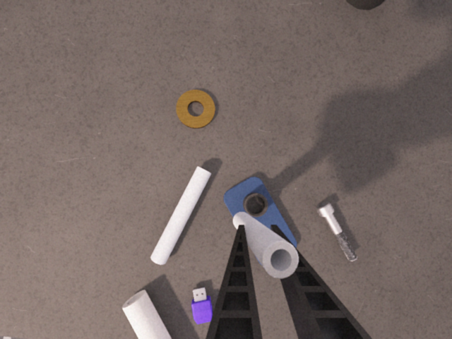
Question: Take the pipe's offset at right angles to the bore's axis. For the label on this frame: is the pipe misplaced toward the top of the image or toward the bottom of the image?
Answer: Bottom
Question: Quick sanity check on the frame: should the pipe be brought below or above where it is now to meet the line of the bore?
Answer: Above
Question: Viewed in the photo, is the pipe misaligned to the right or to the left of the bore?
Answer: Left
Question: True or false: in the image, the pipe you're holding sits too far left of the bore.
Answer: True
